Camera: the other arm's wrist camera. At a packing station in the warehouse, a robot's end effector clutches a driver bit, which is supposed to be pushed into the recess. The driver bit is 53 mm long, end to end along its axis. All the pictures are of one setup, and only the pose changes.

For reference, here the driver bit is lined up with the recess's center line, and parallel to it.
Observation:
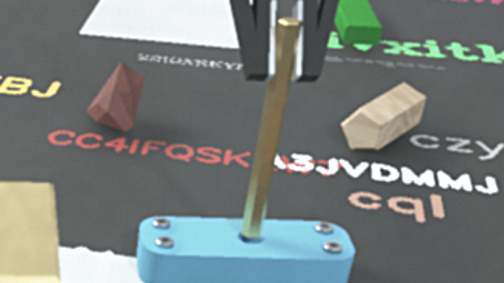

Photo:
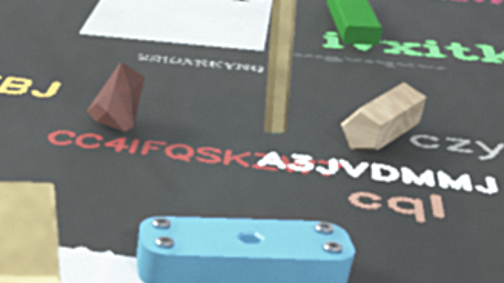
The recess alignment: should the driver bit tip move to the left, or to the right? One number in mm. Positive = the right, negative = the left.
-1
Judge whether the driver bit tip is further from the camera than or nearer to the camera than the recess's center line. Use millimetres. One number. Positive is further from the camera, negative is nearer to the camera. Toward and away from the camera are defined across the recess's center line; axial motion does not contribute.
-5

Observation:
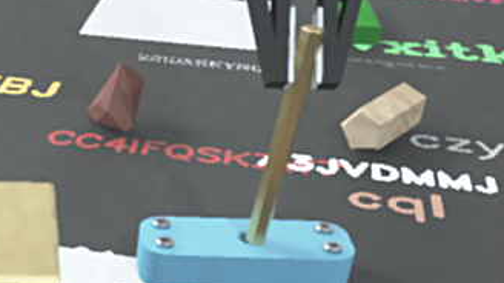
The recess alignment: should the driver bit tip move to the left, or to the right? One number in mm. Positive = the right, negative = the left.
-1
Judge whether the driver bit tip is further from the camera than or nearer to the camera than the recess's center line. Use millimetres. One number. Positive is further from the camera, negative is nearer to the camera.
-2

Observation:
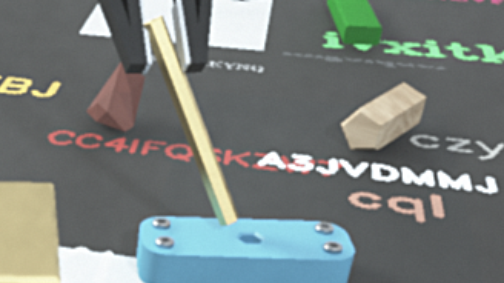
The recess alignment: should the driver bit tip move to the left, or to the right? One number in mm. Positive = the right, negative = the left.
6
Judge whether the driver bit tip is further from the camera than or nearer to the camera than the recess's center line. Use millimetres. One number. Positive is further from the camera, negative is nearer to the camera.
1

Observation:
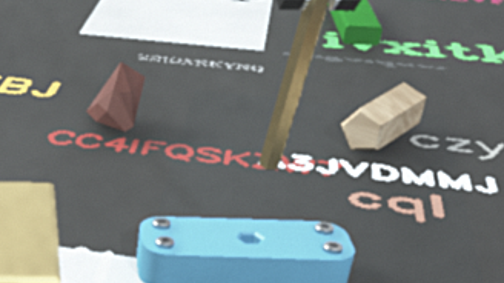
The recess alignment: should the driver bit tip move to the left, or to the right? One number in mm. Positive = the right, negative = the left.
-1
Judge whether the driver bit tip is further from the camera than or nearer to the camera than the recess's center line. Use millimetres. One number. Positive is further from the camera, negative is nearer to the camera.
-2

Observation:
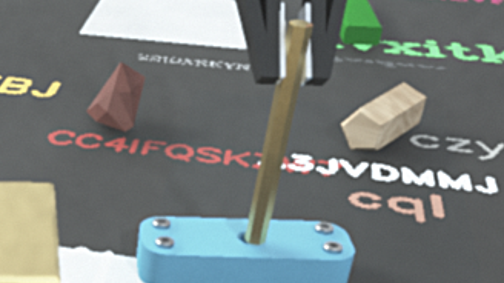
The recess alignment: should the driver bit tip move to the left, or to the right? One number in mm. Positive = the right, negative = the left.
-1
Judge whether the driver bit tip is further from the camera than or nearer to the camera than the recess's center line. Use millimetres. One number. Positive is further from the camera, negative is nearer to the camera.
-4

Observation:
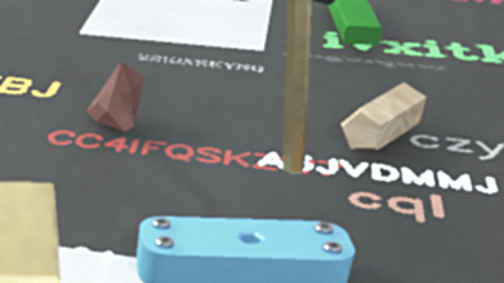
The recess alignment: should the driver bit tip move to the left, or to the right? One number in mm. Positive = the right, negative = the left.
-7
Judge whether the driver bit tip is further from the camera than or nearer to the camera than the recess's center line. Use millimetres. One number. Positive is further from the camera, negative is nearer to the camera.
-1
